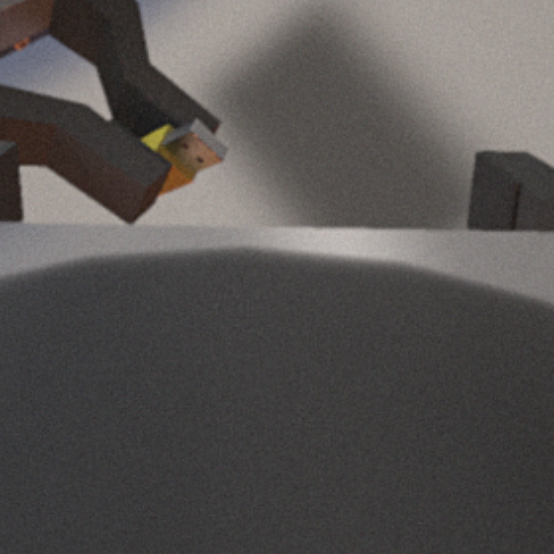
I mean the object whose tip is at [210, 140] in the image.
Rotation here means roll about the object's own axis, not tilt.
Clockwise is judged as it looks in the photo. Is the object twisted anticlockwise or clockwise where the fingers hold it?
anticlockwise
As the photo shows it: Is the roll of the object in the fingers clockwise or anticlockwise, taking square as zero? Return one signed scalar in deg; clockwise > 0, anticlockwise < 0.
-17
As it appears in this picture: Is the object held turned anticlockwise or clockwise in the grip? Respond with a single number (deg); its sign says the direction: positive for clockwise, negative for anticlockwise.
-17
